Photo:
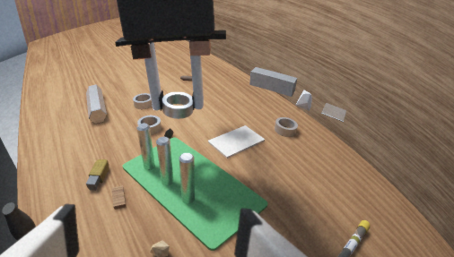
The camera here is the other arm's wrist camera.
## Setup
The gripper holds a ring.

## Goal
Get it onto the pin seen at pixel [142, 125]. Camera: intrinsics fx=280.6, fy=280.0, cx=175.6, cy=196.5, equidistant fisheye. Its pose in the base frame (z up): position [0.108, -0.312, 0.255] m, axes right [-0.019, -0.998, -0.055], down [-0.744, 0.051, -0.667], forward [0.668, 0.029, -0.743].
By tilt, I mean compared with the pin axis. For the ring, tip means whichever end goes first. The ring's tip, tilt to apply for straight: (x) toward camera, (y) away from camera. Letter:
x
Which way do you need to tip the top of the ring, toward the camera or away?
away
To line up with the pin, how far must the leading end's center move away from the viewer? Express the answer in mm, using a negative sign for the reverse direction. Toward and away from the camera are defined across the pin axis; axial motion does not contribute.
-9.9
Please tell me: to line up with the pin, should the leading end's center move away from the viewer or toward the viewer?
Toward
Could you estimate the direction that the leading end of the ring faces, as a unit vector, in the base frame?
[0.07, 0.08, -0.99]
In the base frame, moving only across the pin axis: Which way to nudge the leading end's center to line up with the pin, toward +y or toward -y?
+y
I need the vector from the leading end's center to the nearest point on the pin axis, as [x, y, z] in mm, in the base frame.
[-13.3, 42.5, 0.0]
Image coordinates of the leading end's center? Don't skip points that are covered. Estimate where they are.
[177, 110]
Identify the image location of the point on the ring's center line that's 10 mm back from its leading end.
[178, 103]
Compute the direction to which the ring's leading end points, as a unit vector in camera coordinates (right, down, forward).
[-0.03, 0.62, 0.79]
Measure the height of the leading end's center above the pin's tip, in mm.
10.8
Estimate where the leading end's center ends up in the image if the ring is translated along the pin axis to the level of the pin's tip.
[178, 117]
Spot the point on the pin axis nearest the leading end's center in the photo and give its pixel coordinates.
[141, 118]
